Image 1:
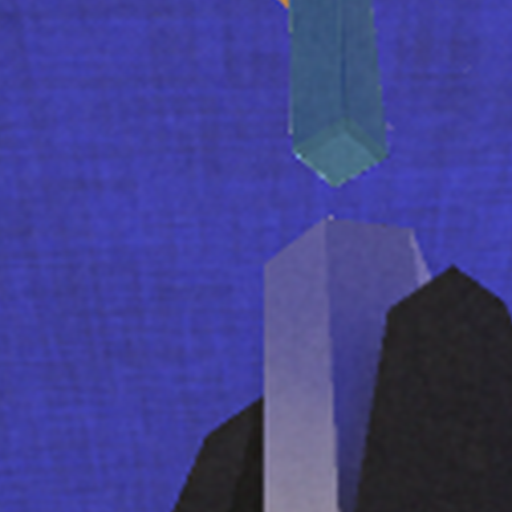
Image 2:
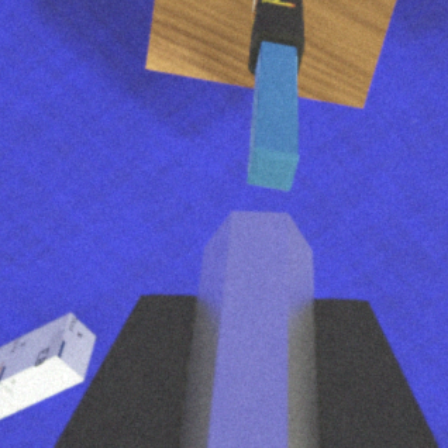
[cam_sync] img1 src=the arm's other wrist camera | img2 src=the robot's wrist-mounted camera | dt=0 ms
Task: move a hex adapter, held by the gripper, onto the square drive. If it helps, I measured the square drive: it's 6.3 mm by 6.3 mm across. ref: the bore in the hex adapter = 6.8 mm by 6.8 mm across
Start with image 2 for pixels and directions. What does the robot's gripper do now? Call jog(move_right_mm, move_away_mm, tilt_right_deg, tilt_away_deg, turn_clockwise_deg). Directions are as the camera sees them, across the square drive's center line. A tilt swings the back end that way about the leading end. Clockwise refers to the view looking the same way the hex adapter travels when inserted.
jog(1.4, -1.2, 0, 0, 9)
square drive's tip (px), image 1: (340,159)
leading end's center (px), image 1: (349,269)
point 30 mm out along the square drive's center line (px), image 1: (360,468)
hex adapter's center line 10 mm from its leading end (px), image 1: (357,378)
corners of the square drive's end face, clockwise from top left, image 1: (298,156), (346,128), (382,161), (335,188)
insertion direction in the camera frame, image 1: [-0.09, -0.64, 0.77]
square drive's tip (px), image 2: (272,173)
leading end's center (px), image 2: (258,247)
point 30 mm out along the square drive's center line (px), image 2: (267,340)
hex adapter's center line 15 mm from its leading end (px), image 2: (253,341)
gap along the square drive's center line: 14 mm
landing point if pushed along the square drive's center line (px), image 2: (262,179)
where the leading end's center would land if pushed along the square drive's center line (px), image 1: (341,143)
